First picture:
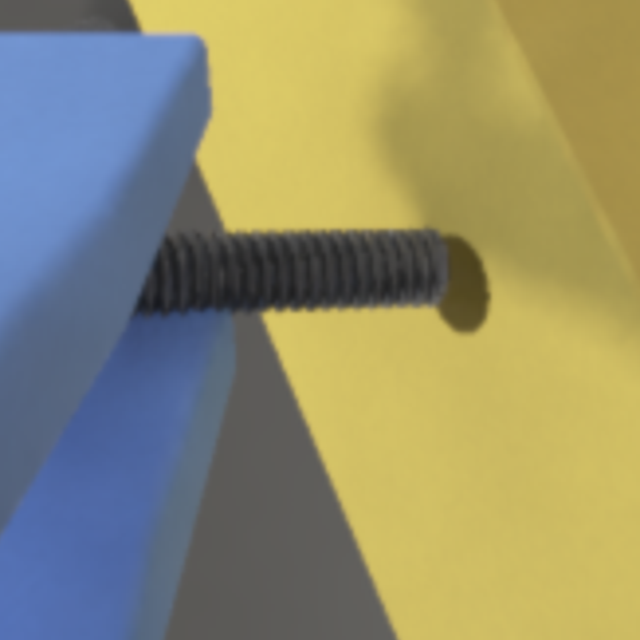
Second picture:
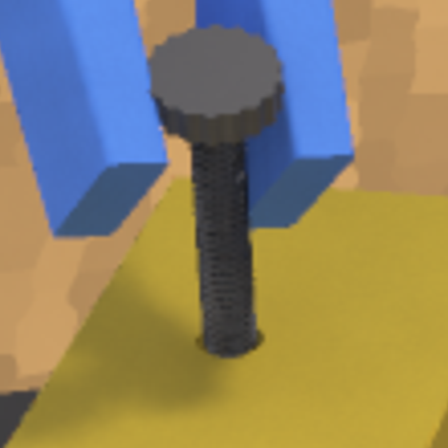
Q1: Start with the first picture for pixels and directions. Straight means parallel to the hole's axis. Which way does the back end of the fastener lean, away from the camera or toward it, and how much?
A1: Away from the camera, 10 degrees.
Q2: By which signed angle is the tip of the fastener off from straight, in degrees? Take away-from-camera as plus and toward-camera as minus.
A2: -10°
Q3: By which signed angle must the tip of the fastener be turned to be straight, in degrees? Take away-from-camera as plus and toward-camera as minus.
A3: +10°
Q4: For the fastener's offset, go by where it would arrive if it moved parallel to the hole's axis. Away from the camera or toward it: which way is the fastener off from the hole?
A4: away
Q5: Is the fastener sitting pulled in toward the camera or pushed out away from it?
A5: Pushed out away from the camera, 1 mm.
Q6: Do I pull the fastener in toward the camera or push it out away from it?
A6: Pull it in toward the camera, 1 mm.
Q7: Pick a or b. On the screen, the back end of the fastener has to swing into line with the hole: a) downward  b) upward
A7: a
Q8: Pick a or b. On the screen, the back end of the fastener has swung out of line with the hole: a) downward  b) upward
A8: b
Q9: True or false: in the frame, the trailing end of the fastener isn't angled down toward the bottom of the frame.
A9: True
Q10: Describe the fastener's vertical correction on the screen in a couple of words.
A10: Move it down
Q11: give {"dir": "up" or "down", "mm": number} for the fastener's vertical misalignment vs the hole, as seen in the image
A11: {"dir": "up", "mm": 2}
